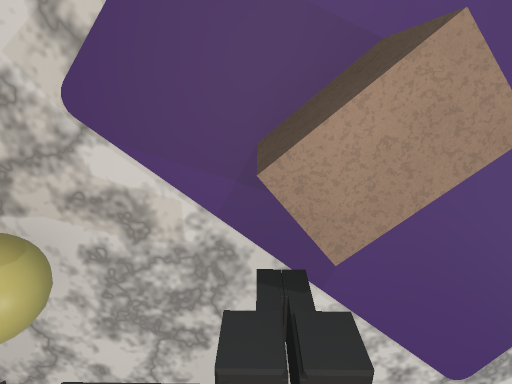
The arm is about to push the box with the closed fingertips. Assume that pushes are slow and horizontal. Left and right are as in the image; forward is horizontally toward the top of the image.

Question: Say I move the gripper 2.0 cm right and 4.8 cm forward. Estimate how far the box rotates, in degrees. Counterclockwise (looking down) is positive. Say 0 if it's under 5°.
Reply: 0

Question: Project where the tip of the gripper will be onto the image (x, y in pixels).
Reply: [336, 188]

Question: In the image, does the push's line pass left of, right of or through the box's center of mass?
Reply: Through it

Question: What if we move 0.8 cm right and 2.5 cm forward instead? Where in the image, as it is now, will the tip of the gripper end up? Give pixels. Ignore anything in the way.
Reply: [300, 240]
